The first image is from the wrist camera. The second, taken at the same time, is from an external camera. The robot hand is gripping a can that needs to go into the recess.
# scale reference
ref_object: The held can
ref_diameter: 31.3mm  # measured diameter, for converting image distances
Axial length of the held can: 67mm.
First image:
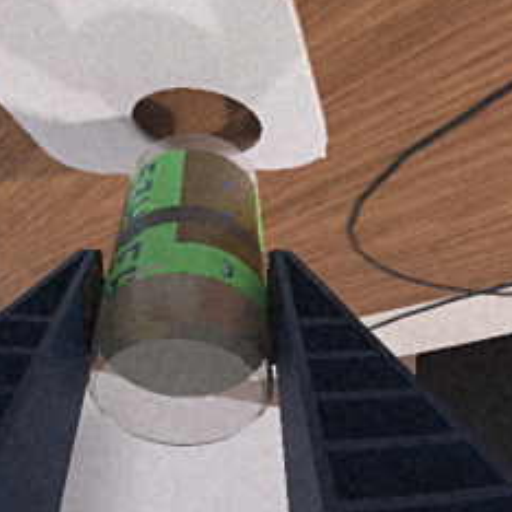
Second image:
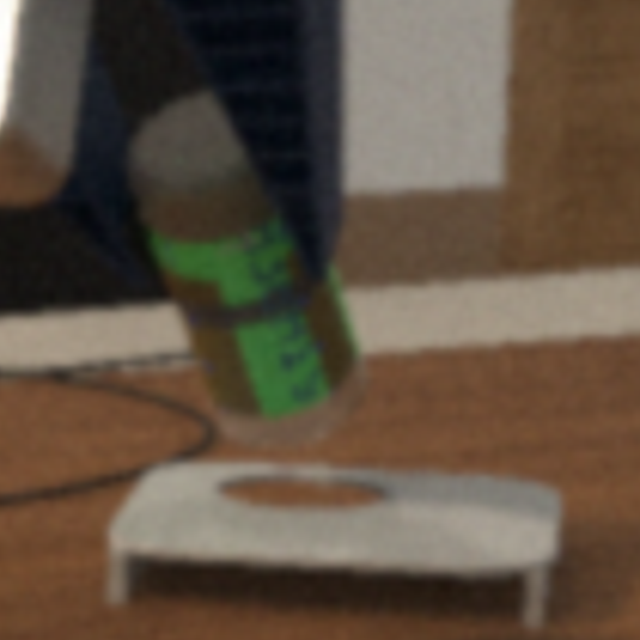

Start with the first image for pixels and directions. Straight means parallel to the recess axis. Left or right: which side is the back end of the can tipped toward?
Right

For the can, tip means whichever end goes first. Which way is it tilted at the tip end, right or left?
left

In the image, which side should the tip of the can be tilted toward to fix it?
Right

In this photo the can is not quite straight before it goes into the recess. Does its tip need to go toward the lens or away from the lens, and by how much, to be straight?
Toward the lens, 34°

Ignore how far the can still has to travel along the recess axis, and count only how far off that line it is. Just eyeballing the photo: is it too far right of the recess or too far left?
It's too far right.

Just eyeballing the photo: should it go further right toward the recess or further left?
It should go further left.
